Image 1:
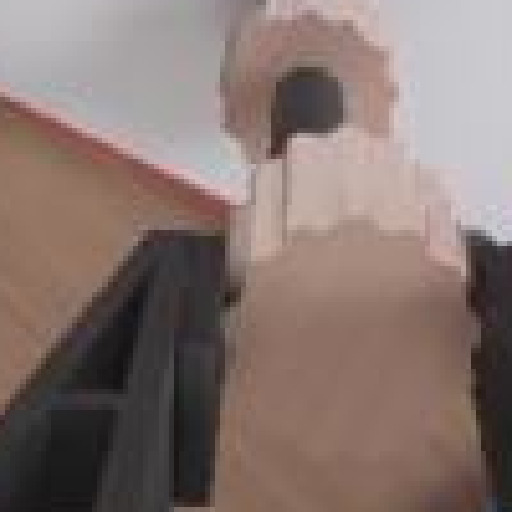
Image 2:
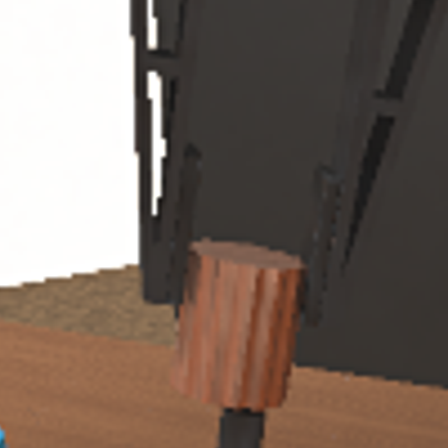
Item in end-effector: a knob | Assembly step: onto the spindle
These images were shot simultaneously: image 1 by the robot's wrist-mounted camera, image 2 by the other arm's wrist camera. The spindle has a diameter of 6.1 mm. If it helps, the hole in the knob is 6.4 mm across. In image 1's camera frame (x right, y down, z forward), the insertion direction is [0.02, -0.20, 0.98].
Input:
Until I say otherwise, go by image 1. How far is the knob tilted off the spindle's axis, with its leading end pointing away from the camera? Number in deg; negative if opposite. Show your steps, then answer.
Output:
If it were straight, the knob would be seen about 19° from end-on
It's seen about 20° from end-on
Its back end leans 20 - 19 = 1° away from the camera, so its leading end points toward the camera
Answer: -1
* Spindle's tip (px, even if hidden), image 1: (309, 219)
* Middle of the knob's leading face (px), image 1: (345, 233)
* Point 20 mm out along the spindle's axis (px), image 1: (309, 323)
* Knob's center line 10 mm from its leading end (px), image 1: (348, 287)
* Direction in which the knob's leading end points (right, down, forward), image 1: [0.02, -0.23, 0.97]
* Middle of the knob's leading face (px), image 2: (228, 391)
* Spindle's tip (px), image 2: (244, 408)
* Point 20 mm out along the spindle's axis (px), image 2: (266, 263)
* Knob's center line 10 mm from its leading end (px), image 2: (238, 319)
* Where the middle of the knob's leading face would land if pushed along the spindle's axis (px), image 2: (226, 405)
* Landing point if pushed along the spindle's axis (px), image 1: (344, 224)
